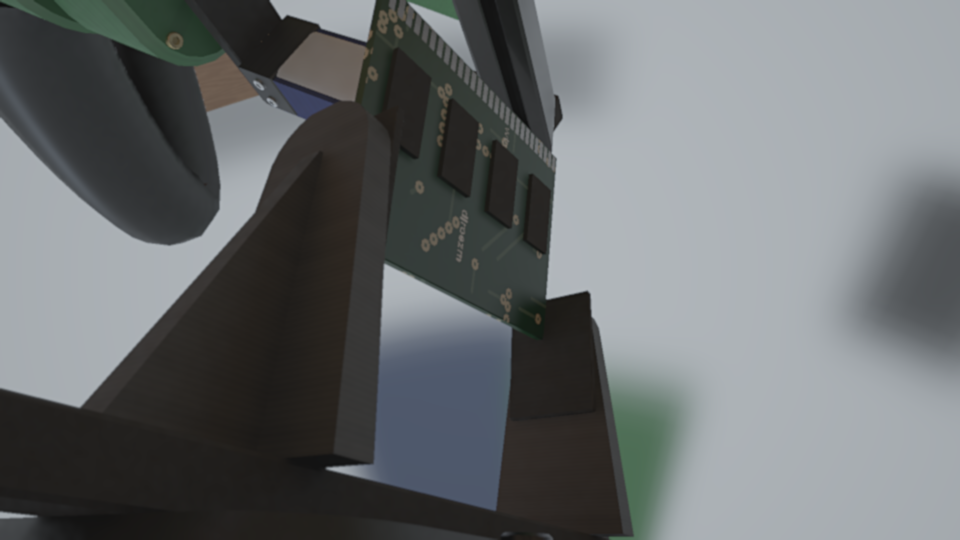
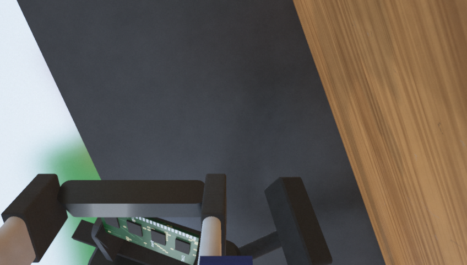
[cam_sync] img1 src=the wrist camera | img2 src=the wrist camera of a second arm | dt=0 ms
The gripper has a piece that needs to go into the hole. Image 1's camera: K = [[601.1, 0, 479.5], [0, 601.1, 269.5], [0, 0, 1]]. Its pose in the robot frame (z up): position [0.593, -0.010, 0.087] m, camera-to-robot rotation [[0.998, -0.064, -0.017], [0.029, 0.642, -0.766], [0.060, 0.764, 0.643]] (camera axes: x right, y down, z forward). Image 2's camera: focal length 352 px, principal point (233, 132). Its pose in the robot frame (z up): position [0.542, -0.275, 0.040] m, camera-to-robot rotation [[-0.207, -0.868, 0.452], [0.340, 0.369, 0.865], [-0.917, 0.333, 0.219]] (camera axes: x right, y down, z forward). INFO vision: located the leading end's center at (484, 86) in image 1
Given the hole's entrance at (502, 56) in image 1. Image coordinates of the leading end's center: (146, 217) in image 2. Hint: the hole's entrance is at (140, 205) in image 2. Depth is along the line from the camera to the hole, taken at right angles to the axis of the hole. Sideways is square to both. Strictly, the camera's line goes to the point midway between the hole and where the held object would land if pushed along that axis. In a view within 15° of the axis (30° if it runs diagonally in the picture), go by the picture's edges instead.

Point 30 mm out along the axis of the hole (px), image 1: (489, 181)
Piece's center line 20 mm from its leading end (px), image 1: (473, 181)
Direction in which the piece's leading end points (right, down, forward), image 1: [0.11, -0.94, 0.32]
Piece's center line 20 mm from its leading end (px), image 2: (148, 233)
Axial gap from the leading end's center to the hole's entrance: 9.1 mm
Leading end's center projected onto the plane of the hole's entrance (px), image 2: (142, 209)
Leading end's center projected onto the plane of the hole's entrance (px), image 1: (489, 52)
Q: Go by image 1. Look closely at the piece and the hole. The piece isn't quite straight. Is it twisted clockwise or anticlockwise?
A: anticlockwise
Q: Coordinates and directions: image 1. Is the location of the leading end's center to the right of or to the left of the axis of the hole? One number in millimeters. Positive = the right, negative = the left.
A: -2.8
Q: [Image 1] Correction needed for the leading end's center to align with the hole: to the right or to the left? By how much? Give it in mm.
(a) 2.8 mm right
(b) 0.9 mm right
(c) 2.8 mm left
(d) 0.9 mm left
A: a
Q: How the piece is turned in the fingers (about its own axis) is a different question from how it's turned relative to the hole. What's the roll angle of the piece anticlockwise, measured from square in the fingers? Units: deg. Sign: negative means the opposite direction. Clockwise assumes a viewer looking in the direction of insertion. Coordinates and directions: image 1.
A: 0
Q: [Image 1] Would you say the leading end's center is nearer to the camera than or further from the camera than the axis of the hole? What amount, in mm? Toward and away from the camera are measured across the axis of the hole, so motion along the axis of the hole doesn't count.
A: 0.7 mm nearer
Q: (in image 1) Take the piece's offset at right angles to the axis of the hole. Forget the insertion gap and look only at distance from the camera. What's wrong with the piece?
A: Too close to the camera.
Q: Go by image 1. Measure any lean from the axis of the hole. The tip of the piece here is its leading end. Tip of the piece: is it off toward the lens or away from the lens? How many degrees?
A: Toward the lens, 8°
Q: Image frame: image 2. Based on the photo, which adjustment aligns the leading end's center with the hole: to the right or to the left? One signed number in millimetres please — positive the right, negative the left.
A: -0.1
